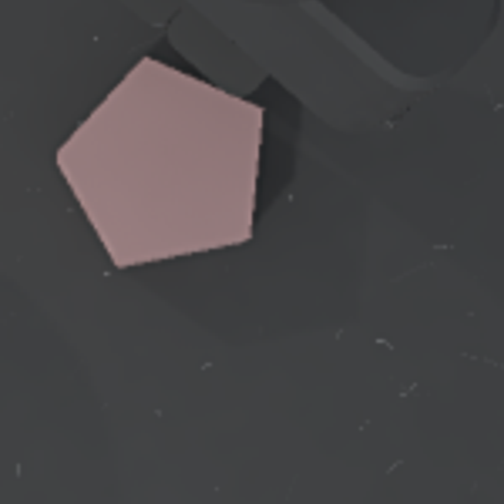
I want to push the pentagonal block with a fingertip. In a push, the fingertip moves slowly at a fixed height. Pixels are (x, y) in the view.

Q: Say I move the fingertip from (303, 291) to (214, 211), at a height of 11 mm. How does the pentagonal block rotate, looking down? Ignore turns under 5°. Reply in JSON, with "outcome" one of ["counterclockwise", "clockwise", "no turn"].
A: {"outcome": "no turn"}
